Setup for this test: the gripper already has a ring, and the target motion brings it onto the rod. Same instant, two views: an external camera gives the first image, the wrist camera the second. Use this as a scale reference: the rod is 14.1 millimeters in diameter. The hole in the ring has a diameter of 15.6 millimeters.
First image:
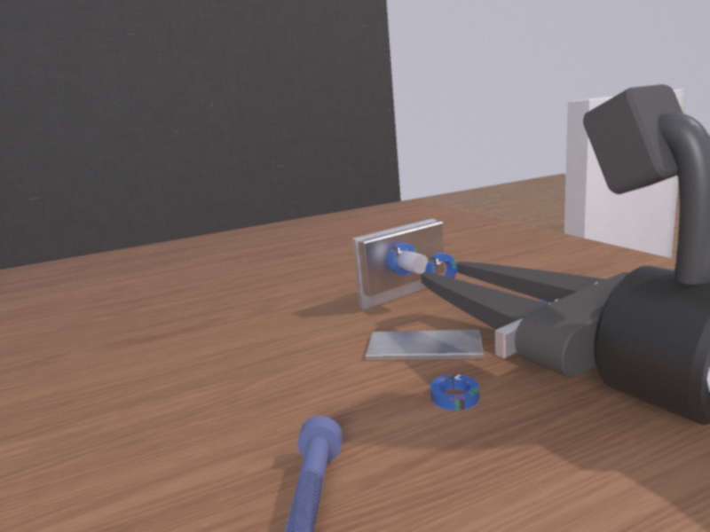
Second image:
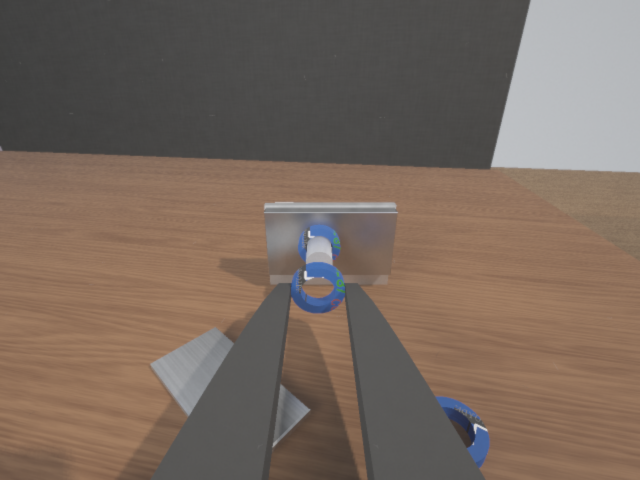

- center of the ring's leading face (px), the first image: (437, 269)
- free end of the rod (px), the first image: (420, 264)
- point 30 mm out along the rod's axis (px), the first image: (449, 272)
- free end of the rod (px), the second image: (319, 263)
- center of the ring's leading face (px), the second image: (318, 284)
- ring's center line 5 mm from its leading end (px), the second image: (318, 290)
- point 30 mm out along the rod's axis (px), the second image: (319, 297)
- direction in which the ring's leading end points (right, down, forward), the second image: [0.00, -0.42, 0.91]
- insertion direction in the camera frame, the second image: [0.00, -0.42, 0.91]
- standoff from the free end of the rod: 19.2 mm
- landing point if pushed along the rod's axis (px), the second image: (318, 263)
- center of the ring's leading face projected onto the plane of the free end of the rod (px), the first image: (420, 264)
